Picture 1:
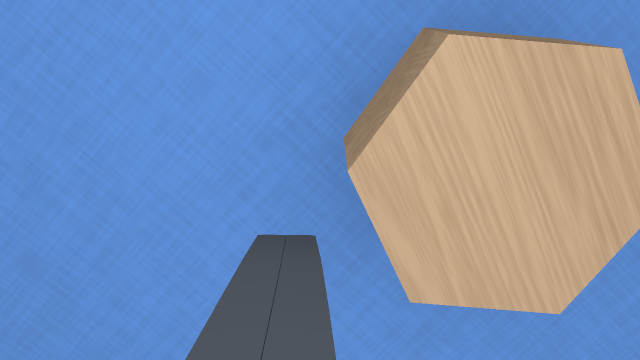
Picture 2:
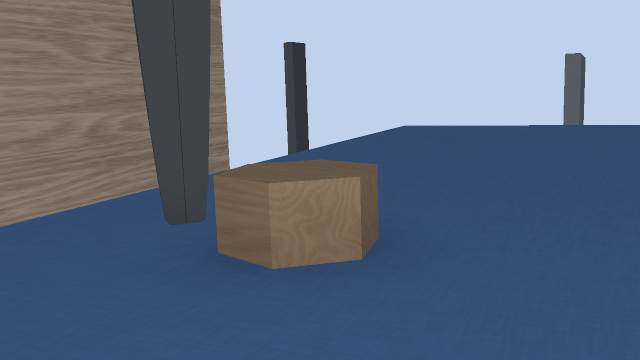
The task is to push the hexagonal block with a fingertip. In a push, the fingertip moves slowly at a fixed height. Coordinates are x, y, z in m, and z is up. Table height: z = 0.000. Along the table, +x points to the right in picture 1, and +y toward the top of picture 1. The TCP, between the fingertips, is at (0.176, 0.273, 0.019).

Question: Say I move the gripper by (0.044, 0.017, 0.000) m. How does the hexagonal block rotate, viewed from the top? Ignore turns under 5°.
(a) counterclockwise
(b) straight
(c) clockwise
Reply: b
